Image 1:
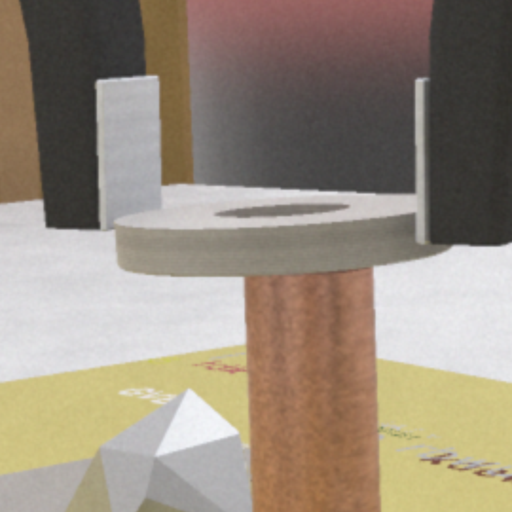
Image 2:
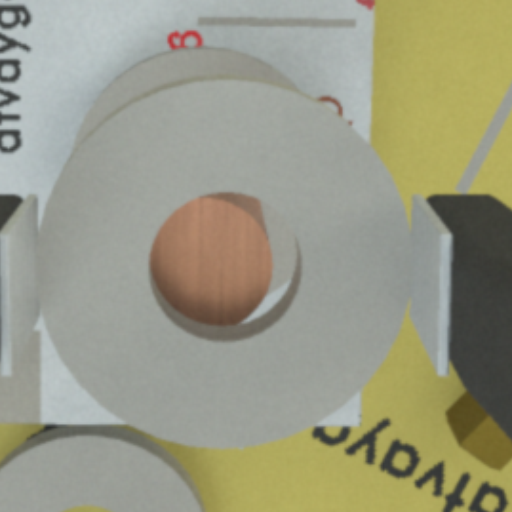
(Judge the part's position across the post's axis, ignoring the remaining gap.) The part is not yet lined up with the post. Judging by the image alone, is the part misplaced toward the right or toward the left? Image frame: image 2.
Toward the right

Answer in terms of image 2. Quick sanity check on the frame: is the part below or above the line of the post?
Above

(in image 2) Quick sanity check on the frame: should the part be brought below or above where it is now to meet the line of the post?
Below

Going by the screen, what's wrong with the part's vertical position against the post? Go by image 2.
It's high

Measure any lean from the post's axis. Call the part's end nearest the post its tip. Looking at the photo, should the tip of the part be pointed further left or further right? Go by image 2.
It should be pointed further right.

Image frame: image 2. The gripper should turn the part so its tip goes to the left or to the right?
So the tip goes to the right.

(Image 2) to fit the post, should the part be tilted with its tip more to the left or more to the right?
right
